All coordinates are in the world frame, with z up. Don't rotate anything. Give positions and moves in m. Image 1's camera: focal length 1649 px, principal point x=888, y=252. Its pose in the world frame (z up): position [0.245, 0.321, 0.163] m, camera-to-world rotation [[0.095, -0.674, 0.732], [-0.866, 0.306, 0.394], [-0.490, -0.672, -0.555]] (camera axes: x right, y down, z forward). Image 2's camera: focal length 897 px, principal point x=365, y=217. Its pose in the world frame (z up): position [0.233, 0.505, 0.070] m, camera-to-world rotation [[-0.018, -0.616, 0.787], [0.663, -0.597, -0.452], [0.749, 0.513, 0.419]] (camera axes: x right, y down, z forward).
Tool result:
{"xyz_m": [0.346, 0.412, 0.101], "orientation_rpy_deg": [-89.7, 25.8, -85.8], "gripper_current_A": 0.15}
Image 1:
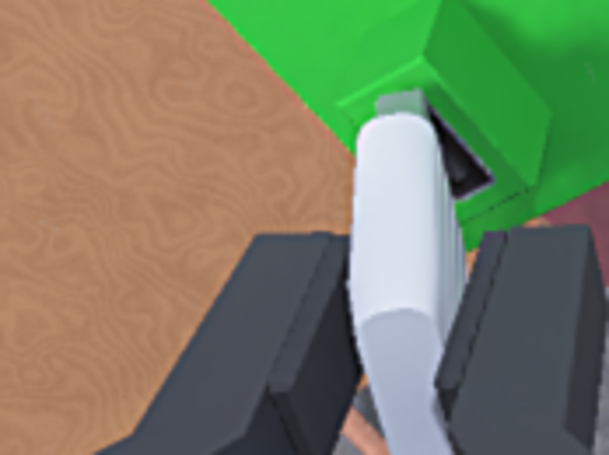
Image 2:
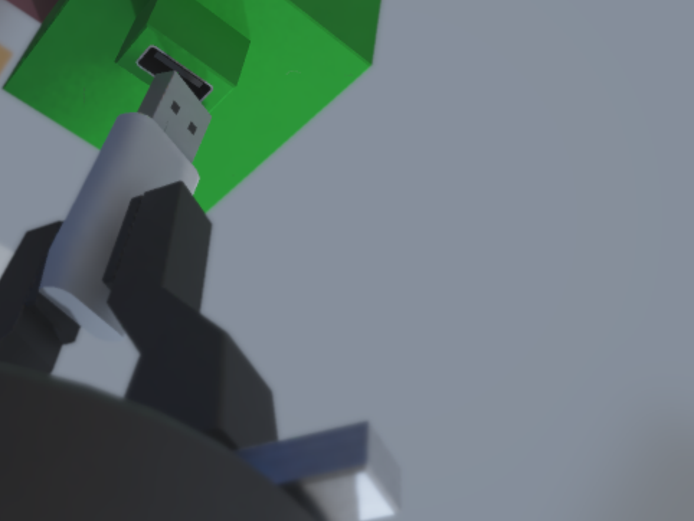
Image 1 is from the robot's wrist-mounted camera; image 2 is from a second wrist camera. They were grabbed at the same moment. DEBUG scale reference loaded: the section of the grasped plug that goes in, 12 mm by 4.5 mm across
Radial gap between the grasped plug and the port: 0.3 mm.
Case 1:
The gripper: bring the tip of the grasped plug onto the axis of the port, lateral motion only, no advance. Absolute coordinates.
[0.346, 0.412, 0.098]

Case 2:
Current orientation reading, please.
[-89.7, 25.8, -85.8]
